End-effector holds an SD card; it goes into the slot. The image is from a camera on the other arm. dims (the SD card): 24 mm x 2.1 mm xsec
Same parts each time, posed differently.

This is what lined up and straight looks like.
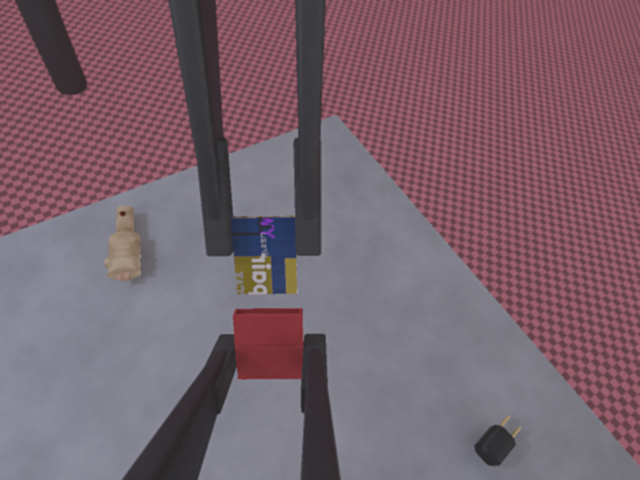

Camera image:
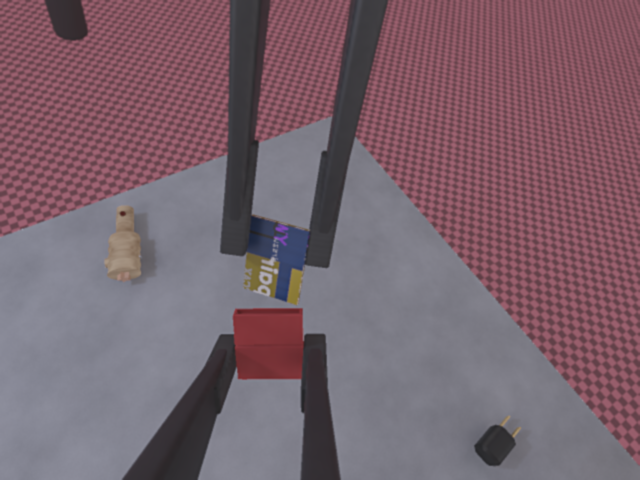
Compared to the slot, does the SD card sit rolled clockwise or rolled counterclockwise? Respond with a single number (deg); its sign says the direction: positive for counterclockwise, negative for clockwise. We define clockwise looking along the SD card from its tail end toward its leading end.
-19
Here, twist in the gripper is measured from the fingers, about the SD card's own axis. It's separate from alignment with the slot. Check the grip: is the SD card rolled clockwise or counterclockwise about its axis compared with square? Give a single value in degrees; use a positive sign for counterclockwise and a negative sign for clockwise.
-19
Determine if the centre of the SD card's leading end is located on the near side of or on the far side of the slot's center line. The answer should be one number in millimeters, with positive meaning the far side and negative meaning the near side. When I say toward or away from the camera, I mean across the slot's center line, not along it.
1.6
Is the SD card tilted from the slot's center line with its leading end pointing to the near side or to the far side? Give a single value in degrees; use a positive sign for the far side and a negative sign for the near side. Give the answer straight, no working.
4
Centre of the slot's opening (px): (268, 311)
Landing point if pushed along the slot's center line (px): (271, 309)

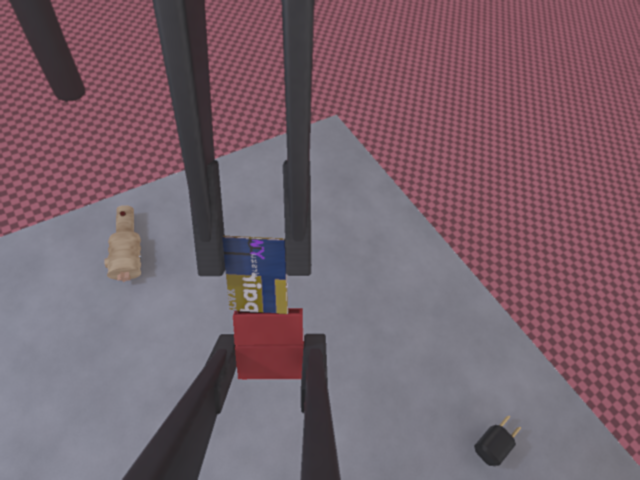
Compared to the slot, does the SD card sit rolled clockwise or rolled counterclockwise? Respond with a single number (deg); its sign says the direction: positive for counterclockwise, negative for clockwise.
-8
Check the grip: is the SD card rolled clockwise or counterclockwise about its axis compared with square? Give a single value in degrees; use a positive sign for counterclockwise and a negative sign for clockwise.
-8
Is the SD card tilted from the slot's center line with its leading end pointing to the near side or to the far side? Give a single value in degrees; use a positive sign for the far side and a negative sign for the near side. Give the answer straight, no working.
2
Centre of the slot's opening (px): (268, 311)
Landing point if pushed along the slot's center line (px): (258, 311)

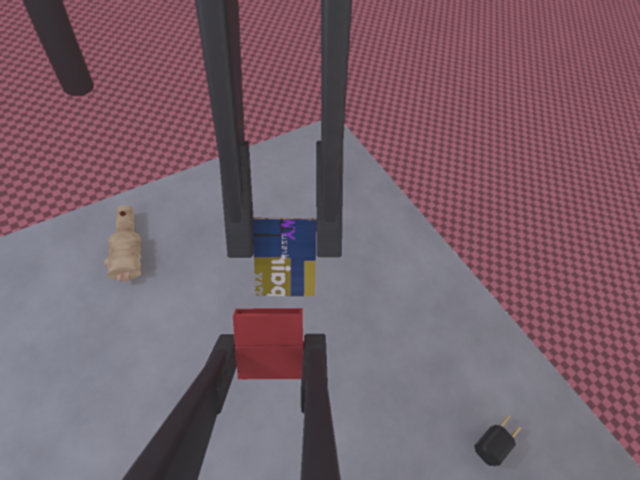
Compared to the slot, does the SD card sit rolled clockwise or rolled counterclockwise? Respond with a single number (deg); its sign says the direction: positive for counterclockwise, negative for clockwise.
0
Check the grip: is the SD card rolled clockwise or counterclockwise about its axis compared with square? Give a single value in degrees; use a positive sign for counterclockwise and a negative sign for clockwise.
0
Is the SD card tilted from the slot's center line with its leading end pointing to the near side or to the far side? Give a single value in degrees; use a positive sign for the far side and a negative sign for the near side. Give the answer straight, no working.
-2
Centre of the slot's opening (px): (268, 311)
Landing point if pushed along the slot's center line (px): (285, 310)

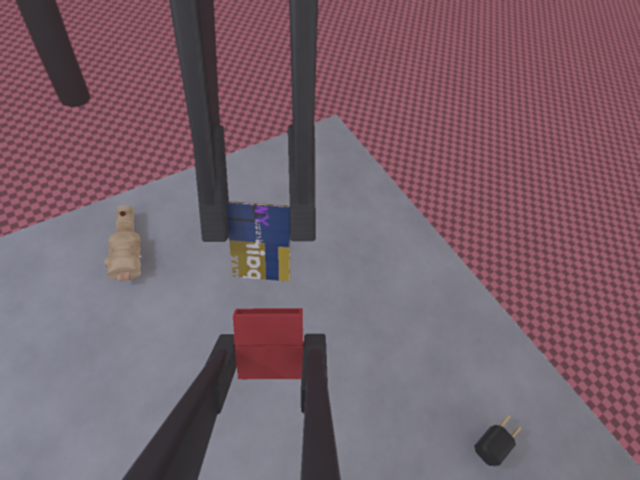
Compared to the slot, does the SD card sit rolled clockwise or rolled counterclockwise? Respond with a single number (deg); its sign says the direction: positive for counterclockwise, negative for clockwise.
-8
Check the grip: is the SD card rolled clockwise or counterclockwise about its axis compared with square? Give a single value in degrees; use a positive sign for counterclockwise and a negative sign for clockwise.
-8
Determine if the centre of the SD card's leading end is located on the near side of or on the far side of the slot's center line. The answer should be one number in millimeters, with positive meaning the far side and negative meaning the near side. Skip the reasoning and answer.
5.3
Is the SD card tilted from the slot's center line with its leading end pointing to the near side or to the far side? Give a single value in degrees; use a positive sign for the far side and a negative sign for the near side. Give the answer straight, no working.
5
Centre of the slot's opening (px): (268, 311)
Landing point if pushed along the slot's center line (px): (262, 305)

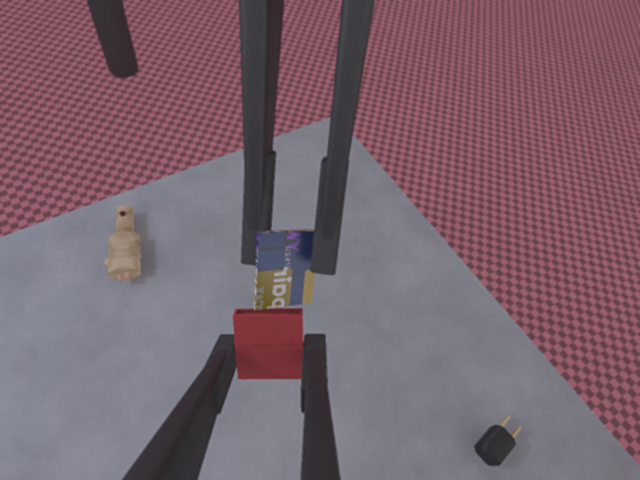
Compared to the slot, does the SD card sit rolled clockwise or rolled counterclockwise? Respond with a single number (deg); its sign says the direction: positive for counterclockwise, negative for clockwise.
22
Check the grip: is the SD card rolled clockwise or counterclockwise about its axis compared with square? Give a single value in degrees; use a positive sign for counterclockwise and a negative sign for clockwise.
28
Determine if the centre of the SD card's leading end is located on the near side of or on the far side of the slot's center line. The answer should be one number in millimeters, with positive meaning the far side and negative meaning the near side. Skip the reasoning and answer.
-1.3
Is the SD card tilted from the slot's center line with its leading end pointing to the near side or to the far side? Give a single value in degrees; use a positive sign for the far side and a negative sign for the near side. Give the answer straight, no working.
1
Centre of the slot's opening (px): (268, 311)
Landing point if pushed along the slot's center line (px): (283, 312)

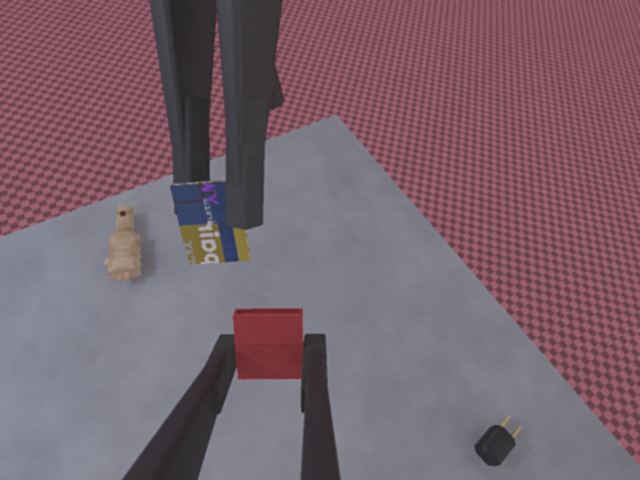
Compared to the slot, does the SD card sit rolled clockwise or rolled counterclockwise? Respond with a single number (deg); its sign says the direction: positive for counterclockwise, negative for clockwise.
-1
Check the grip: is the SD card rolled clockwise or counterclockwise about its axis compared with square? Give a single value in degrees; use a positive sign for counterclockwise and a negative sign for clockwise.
29
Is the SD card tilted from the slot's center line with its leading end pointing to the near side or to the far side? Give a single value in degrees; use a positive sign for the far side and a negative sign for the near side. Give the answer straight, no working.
4
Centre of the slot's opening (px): (268, 311)
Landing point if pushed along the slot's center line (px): (224, 313)

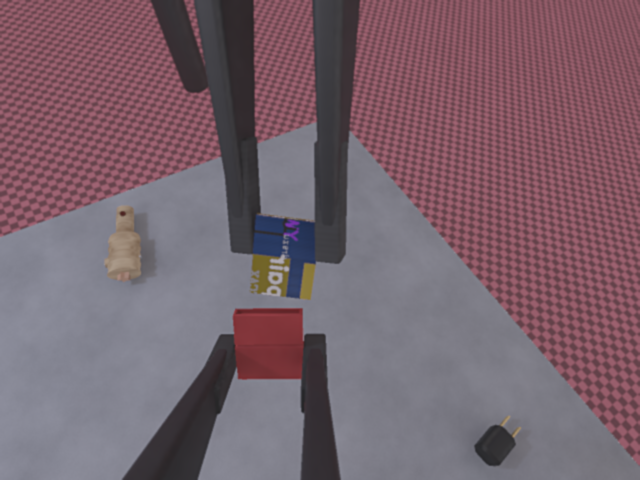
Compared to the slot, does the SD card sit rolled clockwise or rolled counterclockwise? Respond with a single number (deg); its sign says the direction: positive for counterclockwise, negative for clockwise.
0
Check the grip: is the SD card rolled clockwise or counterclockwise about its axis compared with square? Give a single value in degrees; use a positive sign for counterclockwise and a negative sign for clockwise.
16
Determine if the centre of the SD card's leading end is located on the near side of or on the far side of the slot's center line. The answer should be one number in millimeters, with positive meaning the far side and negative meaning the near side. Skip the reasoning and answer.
-3.8
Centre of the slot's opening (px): (268, 311)
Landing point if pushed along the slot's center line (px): (281, 315)
